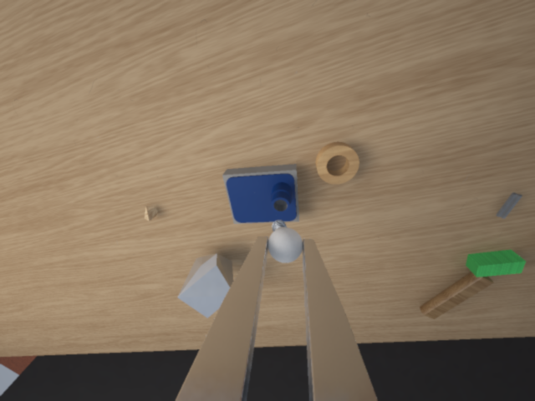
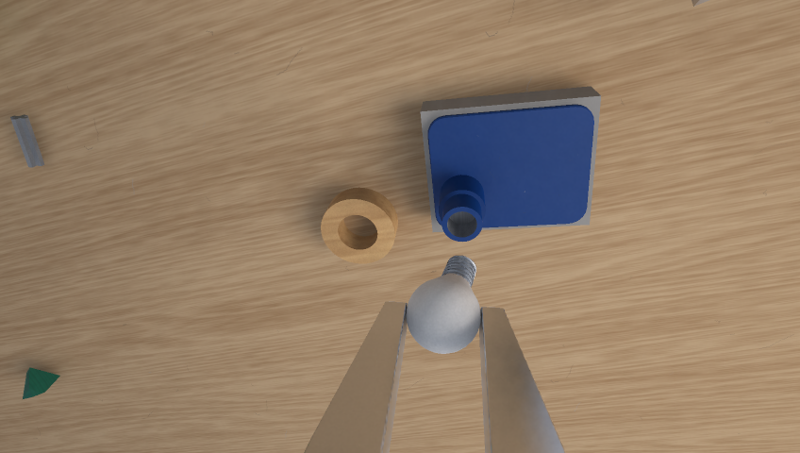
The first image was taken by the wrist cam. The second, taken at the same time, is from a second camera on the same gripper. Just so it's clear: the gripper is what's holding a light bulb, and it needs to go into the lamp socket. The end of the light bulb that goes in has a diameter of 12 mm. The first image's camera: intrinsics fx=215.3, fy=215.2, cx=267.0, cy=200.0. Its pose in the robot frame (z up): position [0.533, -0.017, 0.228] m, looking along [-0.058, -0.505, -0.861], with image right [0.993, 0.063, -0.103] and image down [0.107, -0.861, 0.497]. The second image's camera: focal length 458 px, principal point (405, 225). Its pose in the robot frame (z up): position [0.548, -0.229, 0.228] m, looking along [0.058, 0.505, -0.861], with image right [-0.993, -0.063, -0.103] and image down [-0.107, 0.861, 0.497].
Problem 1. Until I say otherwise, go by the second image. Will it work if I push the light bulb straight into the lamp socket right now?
Not yet. Swing the light bulb's rear end 13.8° to the right and 4.3° toward the viewer, pivoting on its leading end. Then push it straight in.
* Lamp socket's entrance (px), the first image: (280, 205)
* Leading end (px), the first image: (278, 225)
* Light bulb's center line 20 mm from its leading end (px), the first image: (283, 239)
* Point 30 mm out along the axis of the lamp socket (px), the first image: (278, 223)
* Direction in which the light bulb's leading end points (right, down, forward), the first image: [-0.13, -0.42, 0.90]
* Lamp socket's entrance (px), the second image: (462, 224)
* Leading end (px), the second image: (462, 266)
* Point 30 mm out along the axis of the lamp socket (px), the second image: (462, 262)
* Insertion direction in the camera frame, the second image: [0.10, -0.50, 0.86]
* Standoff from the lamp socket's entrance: 32.7 mm
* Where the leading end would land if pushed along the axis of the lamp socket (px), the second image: (461, 224)
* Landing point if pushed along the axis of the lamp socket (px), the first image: (280, 205)
